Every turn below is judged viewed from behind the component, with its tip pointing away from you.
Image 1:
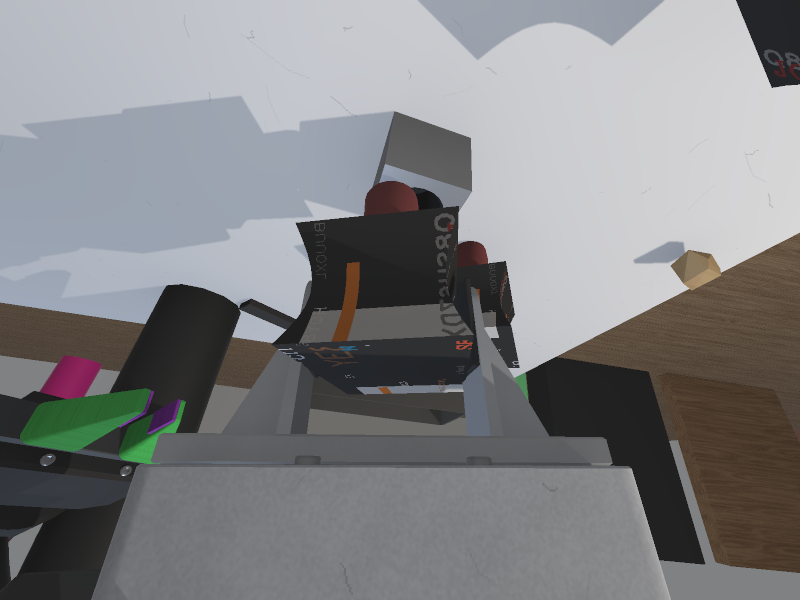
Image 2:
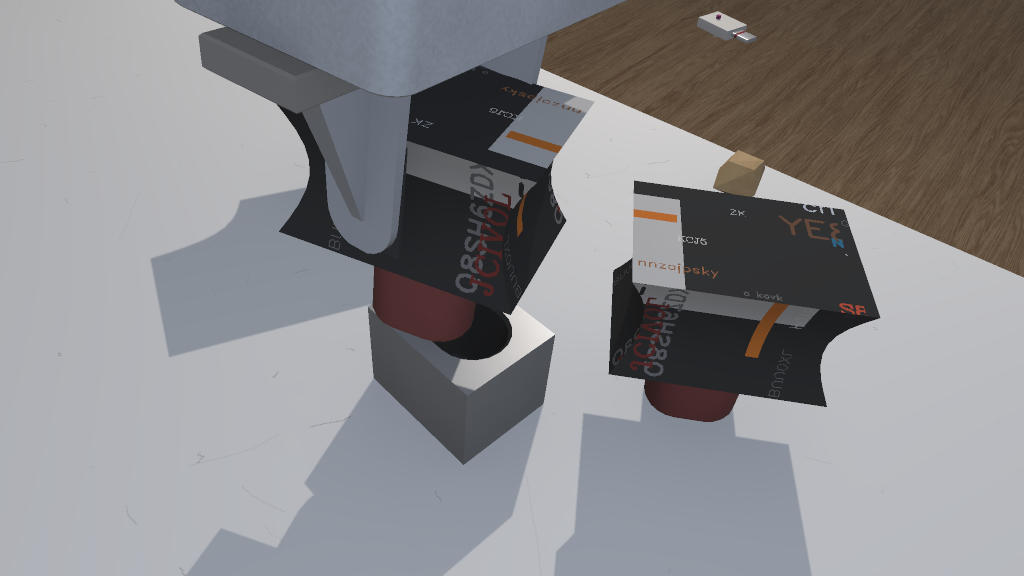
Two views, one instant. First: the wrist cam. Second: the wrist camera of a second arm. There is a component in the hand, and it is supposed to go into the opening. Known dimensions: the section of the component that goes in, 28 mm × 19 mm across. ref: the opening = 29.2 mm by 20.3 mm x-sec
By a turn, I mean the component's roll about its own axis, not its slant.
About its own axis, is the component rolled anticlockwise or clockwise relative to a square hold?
Anticlockwise
